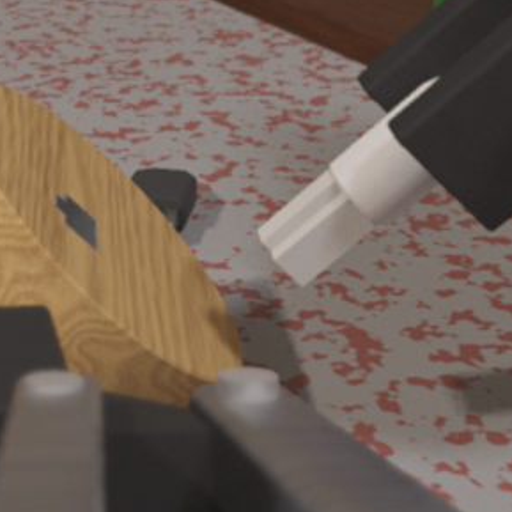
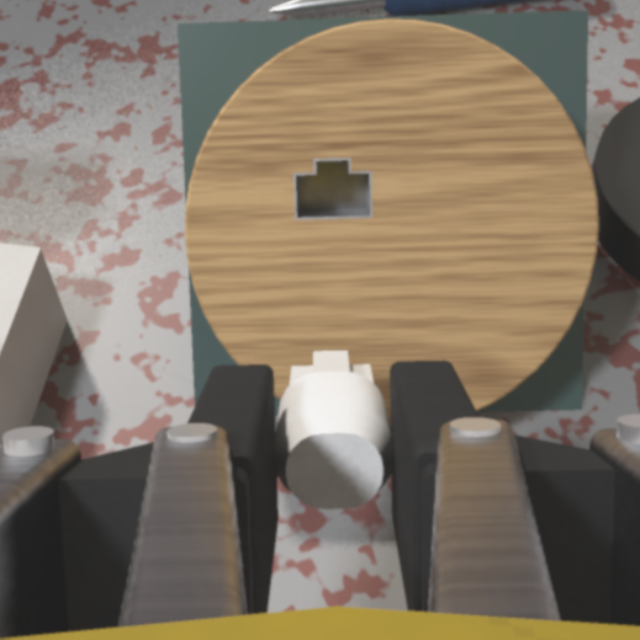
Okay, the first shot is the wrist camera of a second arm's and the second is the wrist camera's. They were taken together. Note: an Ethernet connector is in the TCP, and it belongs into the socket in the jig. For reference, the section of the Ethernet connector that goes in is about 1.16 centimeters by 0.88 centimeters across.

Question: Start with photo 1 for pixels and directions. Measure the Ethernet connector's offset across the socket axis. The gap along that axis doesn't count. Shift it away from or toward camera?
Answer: Toward

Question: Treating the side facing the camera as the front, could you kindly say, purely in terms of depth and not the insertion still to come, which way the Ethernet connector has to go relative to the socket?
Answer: Toward the front

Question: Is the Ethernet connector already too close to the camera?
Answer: No

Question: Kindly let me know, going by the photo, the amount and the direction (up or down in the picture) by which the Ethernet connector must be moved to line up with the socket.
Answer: Up, 25.8 mm

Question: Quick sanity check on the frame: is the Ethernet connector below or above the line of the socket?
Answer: Below

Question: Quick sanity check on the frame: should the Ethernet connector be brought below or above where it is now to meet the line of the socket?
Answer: Above
